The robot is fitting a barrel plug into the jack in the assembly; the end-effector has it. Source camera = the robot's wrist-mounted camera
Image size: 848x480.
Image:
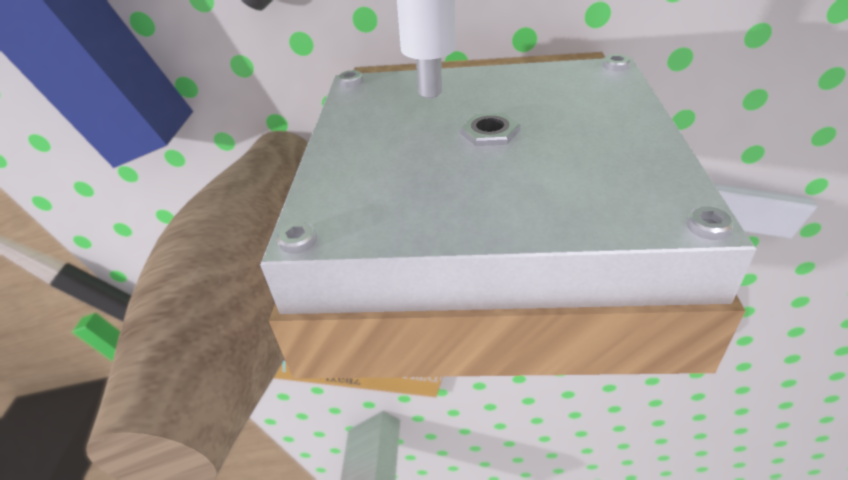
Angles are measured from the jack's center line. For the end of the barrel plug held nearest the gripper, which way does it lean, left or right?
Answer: right
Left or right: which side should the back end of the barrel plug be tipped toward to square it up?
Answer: Left
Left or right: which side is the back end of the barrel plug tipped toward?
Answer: Right
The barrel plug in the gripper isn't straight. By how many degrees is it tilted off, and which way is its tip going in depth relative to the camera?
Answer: 2°, tip away from the camera
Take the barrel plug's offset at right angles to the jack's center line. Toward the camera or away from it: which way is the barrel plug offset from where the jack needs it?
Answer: Away
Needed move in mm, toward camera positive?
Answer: 8.7 mm
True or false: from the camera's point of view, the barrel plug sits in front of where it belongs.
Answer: False
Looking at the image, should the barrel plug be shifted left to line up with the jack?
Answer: No
